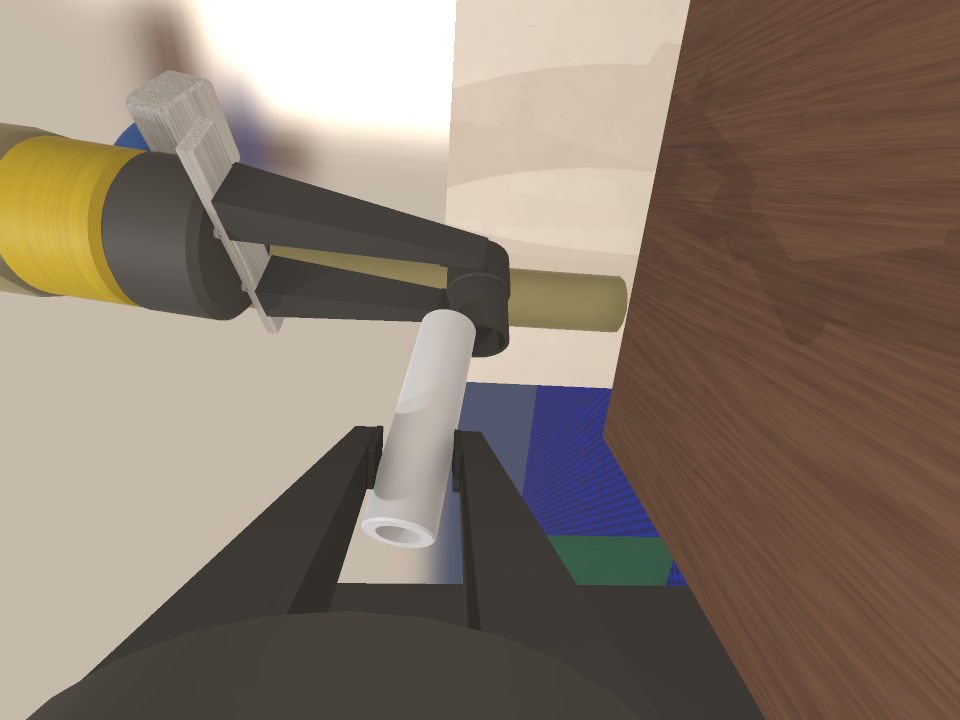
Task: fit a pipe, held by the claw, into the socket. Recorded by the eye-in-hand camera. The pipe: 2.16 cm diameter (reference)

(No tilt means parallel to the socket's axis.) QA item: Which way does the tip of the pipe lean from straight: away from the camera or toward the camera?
The tip leans 9° away from the camera.

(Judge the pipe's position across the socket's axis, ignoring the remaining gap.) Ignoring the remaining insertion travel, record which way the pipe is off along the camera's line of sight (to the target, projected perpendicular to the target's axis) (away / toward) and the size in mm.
Toward, 12.3 mm

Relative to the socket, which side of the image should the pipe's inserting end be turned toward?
Left

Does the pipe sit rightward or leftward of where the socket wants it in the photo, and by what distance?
Leftward, 12.3 mm

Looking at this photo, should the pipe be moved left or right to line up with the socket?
It should be moved right.
